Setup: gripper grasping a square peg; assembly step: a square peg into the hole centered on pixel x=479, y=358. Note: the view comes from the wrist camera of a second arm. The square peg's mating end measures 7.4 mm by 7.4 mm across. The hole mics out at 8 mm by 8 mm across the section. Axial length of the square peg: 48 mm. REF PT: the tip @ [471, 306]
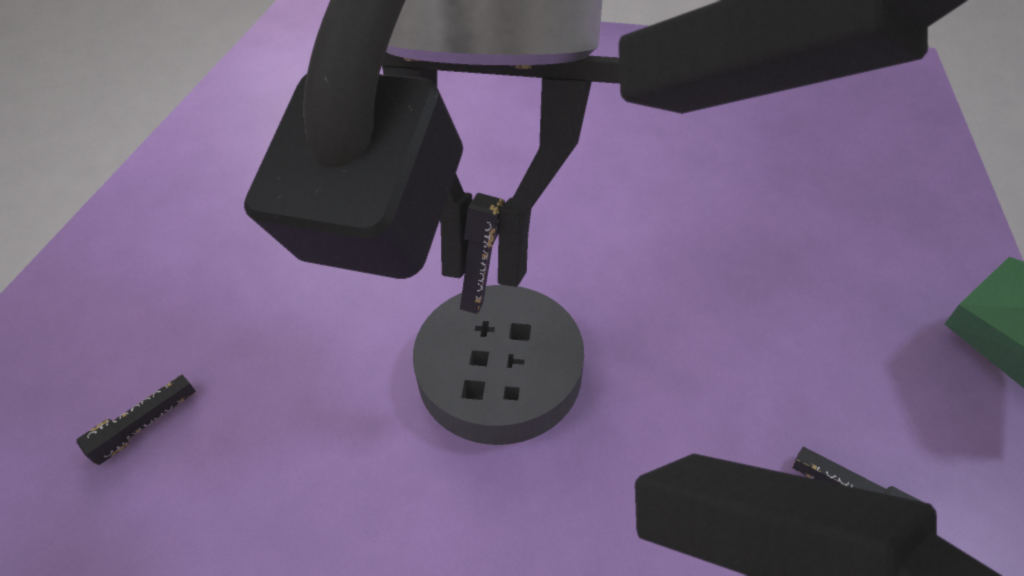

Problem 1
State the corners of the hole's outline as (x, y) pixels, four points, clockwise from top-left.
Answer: [471, 350], [489, 351], [486, 366], [468, 364]

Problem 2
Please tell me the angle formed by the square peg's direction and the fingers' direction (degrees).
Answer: 15°

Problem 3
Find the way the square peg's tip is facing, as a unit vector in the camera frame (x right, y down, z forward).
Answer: [-0.15, 0.76, 0.63]

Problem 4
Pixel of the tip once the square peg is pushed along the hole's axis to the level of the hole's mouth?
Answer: [478, 370]

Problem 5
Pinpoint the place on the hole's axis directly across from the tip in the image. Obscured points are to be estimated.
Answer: [472, 293]

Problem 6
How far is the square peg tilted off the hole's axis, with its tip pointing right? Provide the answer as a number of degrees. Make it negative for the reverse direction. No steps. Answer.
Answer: -11

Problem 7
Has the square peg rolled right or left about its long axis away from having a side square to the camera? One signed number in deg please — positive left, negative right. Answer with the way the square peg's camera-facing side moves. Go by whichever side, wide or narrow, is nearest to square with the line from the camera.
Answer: +11

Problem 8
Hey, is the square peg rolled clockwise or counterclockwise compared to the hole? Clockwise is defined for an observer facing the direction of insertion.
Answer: Clockwise

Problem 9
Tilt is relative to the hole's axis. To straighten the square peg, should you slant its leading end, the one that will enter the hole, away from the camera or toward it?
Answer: away

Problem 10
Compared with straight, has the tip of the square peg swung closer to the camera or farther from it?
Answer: closer

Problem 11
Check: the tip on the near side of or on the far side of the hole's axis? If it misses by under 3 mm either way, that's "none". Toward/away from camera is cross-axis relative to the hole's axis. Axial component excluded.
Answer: Near side

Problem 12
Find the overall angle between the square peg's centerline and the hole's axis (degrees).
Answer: 14°
